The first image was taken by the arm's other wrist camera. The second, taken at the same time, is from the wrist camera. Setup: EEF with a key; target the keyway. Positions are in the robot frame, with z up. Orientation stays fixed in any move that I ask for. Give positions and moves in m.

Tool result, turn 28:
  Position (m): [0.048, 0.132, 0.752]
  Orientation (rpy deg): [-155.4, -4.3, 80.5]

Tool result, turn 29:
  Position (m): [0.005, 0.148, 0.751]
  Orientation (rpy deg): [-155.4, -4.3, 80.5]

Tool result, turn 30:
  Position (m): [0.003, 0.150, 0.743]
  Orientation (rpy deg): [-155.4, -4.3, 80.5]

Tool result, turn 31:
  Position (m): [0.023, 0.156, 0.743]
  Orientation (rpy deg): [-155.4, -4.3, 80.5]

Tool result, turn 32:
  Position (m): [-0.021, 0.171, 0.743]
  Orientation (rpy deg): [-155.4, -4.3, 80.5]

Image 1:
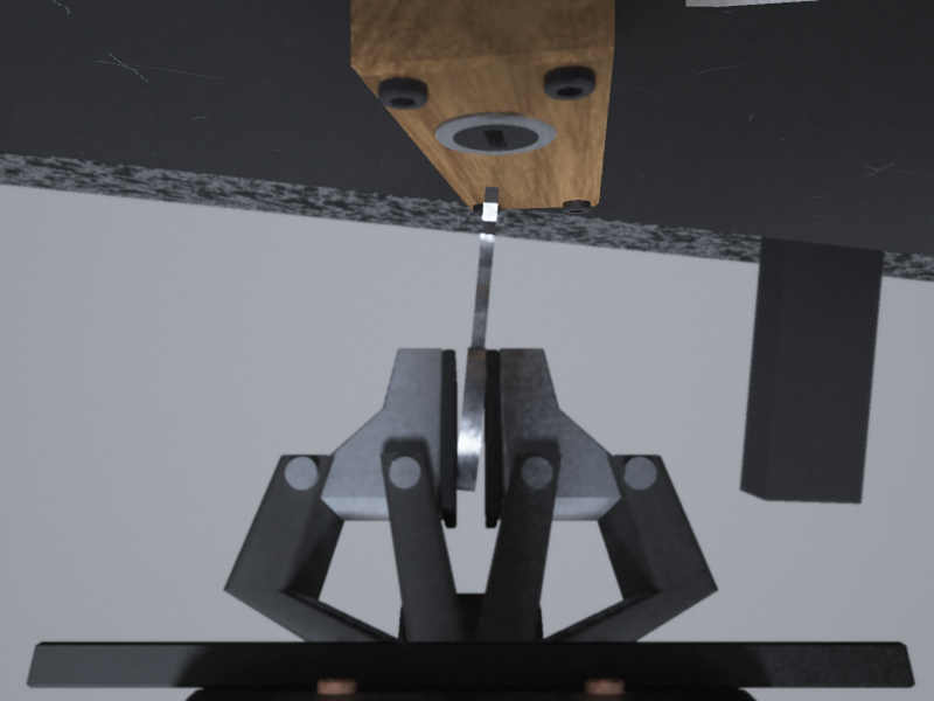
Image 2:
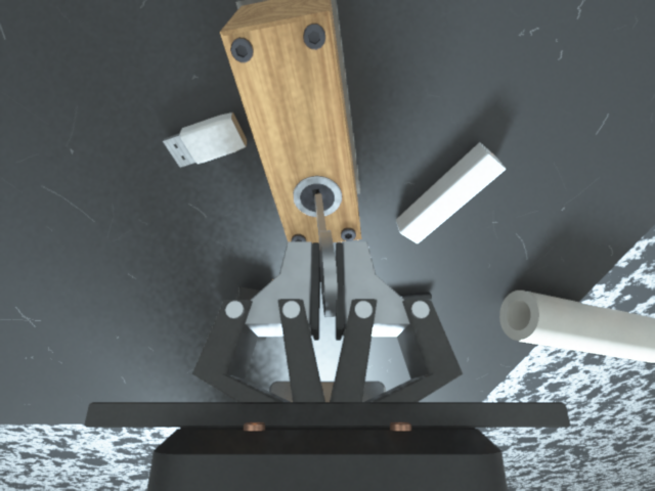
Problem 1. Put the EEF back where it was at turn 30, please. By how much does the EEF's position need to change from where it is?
[0.024, -0.021, 0.000]
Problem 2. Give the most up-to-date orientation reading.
[-155.4, -4.3, 80.5]
